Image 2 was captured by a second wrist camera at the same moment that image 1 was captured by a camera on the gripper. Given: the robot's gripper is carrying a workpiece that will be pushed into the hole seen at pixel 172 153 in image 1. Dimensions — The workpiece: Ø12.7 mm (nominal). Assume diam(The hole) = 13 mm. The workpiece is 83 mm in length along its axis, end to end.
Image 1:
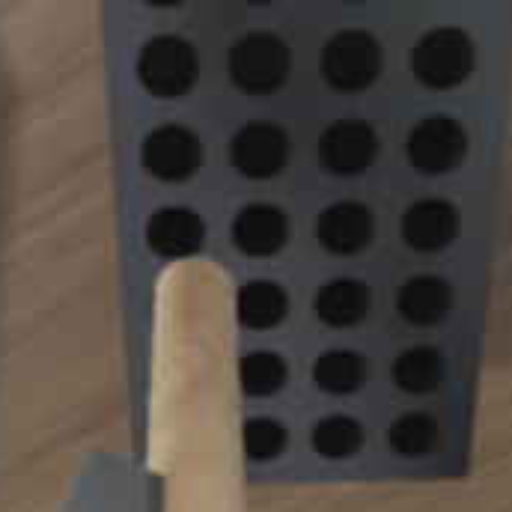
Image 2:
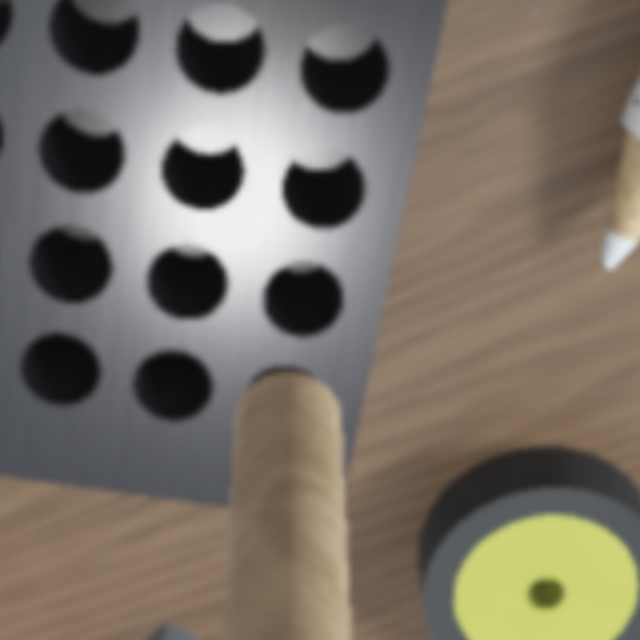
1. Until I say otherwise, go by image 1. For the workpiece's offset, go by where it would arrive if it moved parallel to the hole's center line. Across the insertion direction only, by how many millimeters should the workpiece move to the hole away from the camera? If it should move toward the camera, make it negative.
+4.2 mm
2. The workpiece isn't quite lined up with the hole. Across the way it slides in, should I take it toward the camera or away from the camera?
away
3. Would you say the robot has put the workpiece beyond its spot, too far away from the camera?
No
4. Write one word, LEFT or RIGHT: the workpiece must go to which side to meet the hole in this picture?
LEFT
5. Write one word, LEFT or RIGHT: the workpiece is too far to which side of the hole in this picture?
RIGHT
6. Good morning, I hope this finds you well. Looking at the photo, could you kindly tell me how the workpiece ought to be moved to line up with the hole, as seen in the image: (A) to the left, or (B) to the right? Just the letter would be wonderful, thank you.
A
